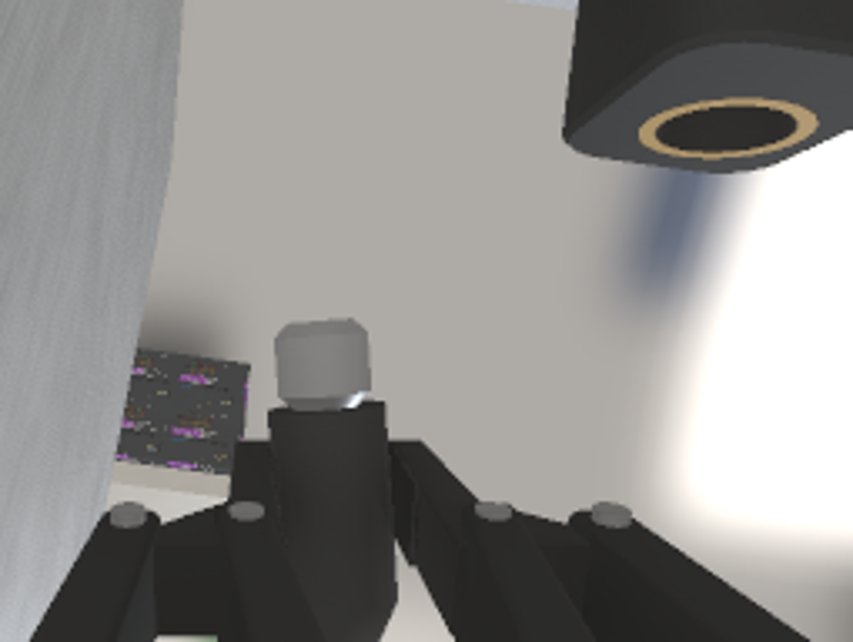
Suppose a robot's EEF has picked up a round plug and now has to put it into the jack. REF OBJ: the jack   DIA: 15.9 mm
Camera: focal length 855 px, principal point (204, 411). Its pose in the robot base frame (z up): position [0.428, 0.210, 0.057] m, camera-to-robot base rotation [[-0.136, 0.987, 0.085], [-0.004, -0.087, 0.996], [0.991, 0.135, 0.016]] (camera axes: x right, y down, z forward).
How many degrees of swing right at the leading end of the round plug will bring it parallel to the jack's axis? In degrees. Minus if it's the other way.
10

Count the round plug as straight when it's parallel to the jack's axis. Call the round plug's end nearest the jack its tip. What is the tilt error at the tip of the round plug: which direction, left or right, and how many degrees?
Left, 10°

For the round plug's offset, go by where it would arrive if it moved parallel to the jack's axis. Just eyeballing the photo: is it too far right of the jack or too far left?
It's too far left.

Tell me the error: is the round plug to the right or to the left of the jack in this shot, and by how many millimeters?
To the left, 51 millimeters

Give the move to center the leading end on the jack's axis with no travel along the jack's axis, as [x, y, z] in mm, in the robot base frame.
[-3.5, -29.9, 44.2]

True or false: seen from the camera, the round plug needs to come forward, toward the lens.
True

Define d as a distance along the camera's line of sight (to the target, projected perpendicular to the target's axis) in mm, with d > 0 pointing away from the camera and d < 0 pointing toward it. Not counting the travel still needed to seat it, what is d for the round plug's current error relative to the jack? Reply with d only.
14

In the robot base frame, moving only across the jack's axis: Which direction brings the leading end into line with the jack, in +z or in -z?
+z

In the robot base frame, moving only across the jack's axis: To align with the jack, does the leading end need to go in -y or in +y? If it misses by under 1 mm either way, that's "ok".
-y

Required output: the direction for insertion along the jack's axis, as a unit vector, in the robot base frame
[-0.99, 0.12, 0.00]

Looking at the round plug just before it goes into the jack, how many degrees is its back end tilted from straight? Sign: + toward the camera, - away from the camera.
-11°

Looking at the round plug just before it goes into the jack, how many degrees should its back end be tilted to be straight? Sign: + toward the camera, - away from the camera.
+11°

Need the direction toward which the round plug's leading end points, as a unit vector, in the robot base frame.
[-0.98, -0.01, -0.22]

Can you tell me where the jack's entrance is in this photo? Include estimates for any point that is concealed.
(723, 130)

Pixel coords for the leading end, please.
(319, 320)

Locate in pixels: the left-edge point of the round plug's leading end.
(287, 323)

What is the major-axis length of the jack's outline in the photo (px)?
144 px

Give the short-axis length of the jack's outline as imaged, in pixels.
46 px

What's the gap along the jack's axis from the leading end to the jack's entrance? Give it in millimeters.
27 mm

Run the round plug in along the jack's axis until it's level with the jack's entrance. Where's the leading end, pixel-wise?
(340, 158)
